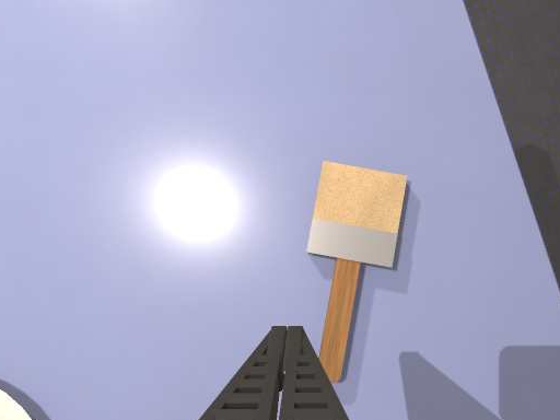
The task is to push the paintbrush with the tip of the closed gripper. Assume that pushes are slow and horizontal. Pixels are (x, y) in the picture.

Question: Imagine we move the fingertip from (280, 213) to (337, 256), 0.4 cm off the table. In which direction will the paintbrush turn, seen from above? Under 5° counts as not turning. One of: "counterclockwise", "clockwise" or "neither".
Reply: counterclockwise
